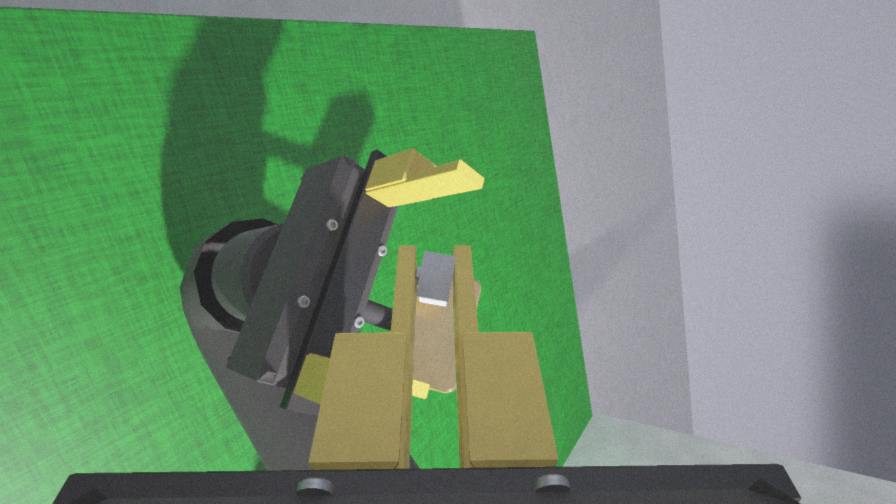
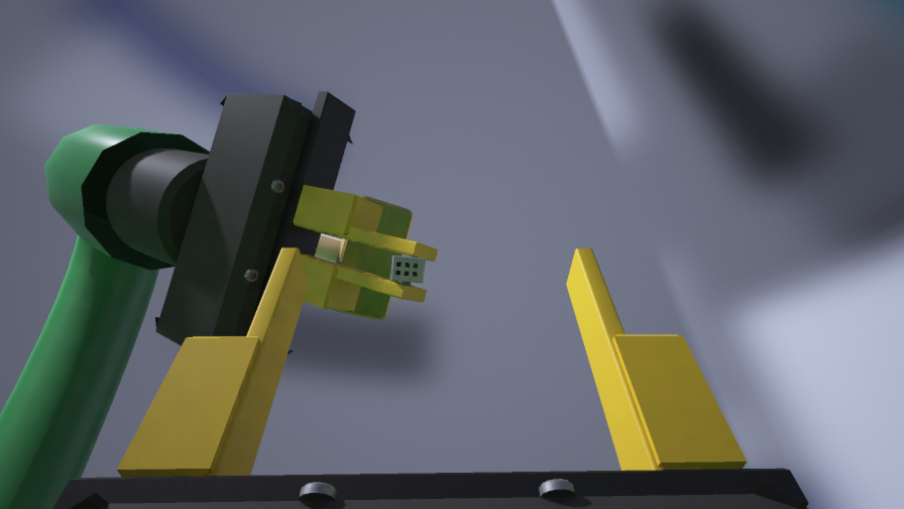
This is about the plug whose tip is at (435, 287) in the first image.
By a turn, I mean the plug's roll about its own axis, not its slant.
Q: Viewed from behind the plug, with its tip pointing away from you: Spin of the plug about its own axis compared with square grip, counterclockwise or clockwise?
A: Clockwise
